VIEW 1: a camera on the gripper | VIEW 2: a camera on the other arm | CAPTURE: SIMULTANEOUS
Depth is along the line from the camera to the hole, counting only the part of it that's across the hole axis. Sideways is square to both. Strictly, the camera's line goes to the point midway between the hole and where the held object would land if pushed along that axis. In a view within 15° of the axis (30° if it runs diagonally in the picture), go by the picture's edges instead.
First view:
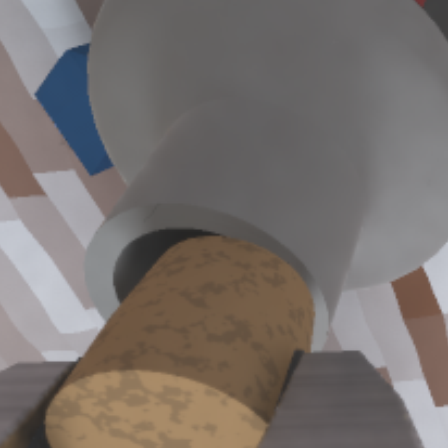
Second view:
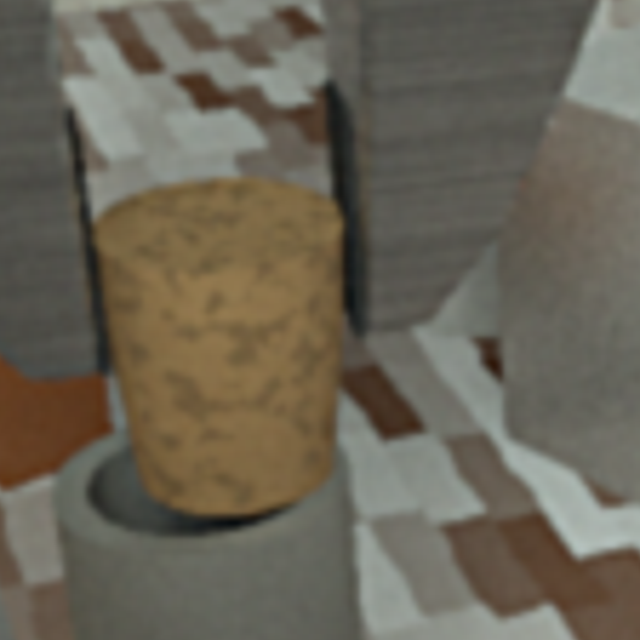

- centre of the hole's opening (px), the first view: x=210, y=304
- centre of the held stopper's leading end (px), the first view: x=235, y=300
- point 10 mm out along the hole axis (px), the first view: x=183, y=357
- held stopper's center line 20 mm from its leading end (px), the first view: x=186, y=416
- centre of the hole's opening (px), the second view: x=202, y=478
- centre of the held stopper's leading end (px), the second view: x=237, y=466
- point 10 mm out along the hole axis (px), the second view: x=192, y=385
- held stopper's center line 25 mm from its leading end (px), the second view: x=218, y=225
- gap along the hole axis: 0 mm
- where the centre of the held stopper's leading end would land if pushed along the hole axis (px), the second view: x=238, y=469
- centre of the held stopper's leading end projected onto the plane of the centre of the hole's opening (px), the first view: x=236, y=299
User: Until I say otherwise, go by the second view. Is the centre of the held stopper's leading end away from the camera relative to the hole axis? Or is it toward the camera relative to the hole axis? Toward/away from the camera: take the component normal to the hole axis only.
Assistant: away
